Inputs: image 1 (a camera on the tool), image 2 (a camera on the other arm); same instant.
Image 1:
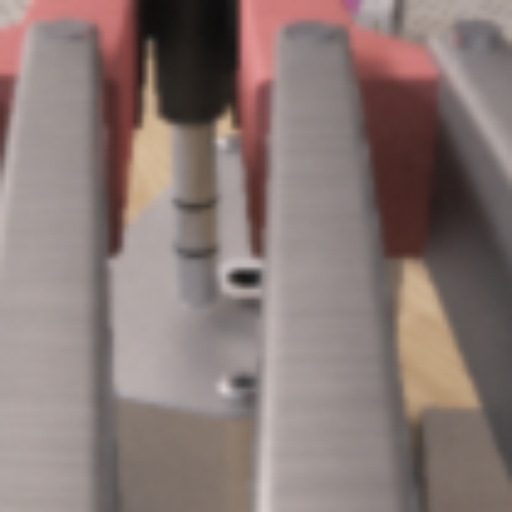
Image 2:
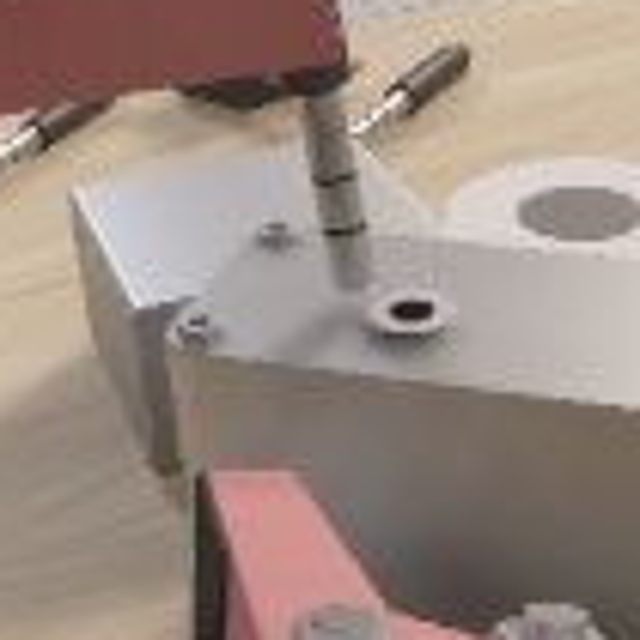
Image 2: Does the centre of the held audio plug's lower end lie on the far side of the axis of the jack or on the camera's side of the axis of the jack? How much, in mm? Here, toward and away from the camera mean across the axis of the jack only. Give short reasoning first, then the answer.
Image 2: tip at (355,286), jack at (412,311)
Image 1: tip at (198,298), jack at (248,277)
Let g be the gap along the axis, d the offset away from image 2's camera, and s the offset to the right in image 2
s ≈ -7.4 mm
In image 2 it looks 3.8 mm out along the axis: 0.88 g + 0.48 d + 0.01 s = 3.8
In image 1 it looks -7.1 mm across the axis (right is positive): -1.0 d - 0.03 s = -7.1
Solving: g = 0.4 mm, d = 7.3 mm
Answer: Far side, 7.3 mm
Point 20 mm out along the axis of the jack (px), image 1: (252,152)
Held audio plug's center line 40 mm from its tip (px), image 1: (189,39)
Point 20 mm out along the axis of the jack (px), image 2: (404,173)
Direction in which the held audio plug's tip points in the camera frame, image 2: [0.24, 0.86, 0.46]
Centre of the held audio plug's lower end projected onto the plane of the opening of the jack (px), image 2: (355,288)
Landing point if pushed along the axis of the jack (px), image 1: (198,301)
